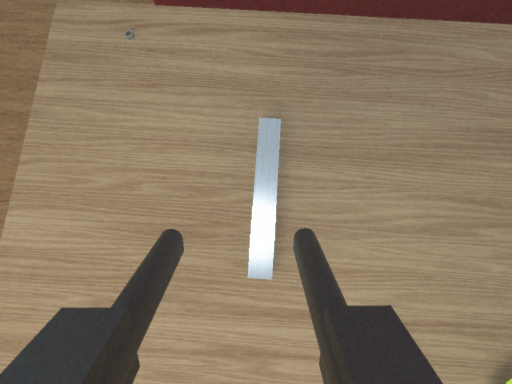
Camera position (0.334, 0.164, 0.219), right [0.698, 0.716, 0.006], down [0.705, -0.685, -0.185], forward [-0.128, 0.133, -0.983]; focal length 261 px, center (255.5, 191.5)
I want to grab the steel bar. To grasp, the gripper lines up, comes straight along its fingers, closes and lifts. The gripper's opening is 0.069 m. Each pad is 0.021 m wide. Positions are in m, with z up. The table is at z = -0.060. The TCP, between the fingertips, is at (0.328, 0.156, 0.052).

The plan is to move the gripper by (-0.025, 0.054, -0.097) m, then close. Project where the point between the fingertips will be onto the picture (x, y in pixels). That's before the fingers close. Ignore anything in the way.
(265, 187)

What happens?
It's held firmly, and lifts cleanly.

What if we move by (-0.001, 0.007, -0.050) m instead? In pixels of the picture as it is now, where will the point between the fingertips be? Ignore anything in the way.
(247, 235)

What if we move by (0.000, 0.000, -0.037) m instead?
(241, 242)

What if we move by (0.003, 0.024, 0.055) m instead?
(276, 210)

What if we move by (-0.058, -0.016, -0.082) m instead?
(189, 210)

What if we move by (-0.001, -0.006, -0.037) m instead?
(235, 247)

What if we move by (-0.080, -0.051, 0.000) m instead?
(94, 208)

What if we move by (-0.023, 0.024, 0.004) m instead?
(240, 189)

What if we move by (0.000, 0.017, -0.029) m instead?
(257, 226)
